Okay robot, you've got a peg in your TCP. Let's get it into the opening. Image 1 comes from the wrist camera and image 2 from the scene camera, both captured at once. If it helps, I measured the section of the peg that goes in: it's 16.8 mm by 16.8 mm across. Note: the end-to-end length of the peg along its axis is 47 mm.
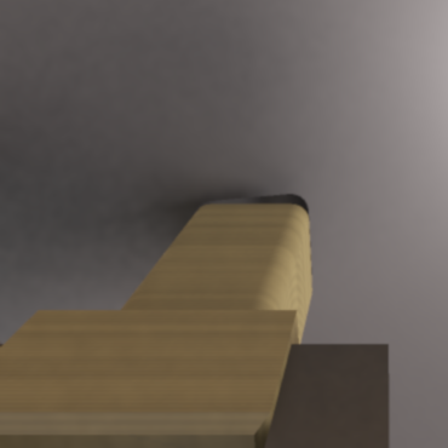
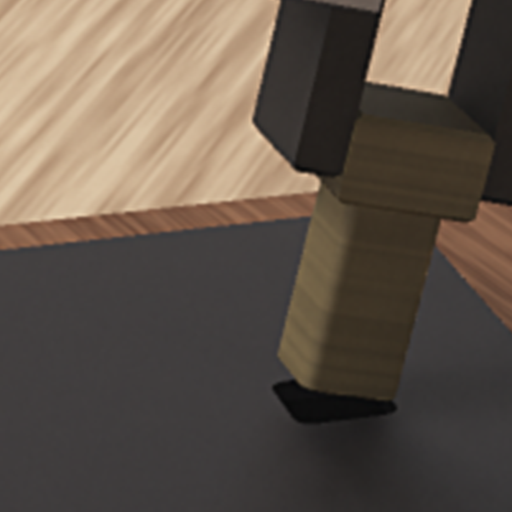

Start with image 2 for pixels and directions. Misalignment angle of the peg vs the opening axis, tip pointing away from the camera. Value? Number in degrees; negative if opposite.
-7
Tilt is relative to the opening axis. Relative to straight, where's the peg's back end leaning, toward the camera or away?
It's leaning away from the camera.
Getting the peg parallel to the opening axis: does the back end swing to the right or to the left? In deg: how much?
Left, 14°
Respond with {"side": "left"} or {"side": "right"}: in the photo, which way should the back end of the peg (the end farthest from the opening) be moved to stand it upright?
{"side": "left"}
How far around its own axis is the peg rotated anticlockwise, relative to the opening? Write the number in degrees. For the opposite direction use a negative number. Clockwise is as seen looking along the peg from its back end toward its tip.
0
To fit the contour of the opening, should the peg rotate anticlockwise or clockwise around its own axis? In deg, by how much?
0°
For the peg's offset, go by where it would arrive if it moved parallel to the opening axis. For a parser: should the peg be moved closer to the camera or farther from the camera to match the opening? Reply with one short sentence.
It should be moved farther from the camera.
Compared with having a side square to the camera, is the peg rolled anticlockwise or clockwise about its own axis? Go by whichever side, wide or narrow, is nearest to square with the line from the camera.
Anticlockwise
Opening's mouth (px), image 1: (254, 250)
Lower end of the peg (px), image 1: (255, 254)
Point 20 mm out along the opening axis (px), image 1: (262, 315)
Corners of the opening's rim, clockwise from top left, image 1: (189, 203), (307, 192), (312, 293), (201, 308)
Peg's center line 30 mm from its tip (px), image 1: (192, 391)
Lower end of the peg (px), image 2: (335, 378)
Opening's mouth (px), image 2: (334, 397)
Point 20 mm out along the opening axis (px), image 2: (333, 285)
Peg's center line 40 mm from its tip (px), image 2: (394, 147)
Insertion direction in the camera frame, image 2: [-0.04, 0.88, 0.47]
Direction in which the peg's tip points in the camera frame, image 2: [-0.27, 0.90, 0.34]
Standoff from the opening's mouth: 0.0040 m
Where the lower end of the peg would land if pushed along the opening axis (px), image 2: (336, 400)
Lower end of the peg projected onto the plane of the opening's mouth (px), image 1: (254, 244)
